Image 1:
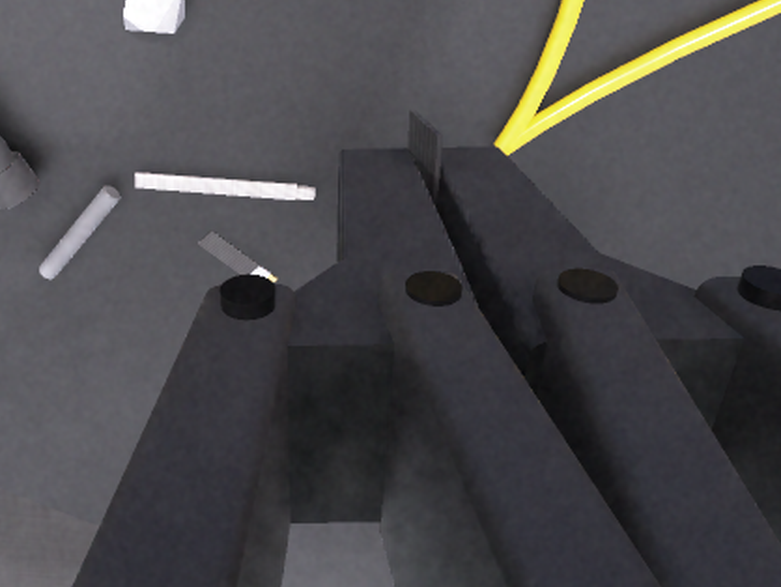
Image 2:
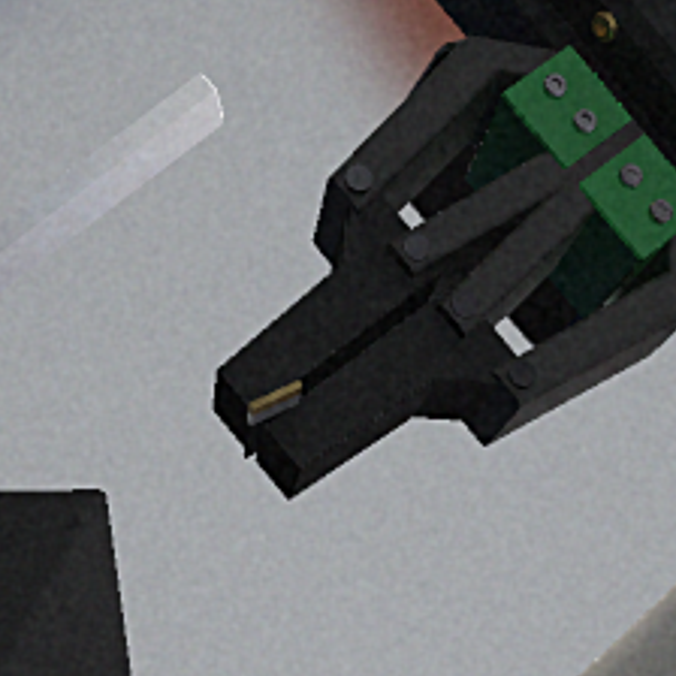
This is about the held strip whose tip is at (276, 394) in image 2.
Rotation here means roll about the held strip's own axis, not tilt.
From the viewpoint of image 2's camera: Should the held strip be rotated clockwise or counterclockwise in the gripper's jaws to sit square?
Counterclockwise

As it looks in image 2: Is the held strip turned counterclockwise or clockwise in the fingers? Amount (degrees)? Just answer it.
13° clockwise

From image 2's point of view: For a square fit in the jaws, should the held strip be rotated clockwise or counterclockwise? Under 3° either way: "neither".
Counterclockwise

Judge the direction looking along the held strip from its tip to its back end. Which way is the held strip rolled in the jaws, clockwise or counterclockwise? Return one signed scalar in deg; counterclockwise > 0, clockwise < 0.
-13
